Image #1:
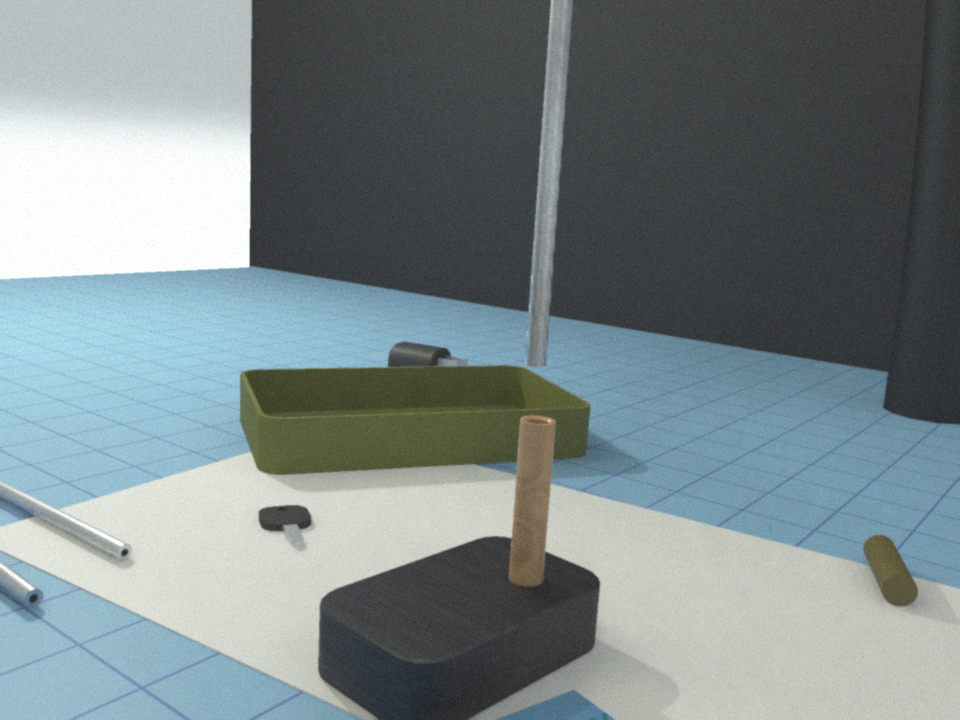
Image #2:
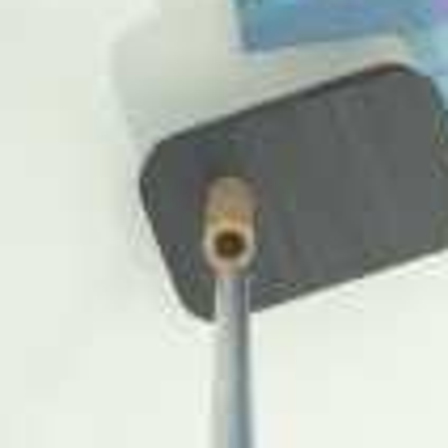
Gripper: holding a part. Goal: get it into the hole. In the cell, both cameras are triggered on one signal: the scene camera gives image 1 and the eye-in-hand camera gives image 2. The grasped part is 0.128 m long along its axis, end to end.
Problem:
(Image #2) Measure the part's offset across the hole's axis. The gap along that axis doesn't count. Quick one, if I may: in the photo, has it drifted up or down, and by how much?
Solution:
Down, 3 mm

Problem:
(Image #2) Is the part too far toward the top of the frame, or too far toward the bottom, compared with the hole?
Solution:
Too far toward the bottom
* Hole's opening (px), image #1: (538, 420)
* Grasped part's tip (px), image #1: (535, 365)
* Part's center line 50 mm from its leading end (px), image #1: (547, 202)
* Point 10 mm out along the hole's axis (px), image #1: (540, 389)
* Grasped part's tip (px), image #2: (232, 277)
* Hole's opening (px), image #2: (228, 245)
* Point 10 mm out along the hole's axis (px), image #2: (228, 257)
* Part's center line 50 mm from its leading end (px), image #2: (232, 359)
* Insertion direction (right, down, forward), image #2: [0.00, -0.39, 0.92]
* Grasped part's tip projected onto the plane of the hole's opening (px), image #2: (232, 257)
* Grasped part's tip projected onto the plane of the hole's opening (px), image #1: (531, 418)
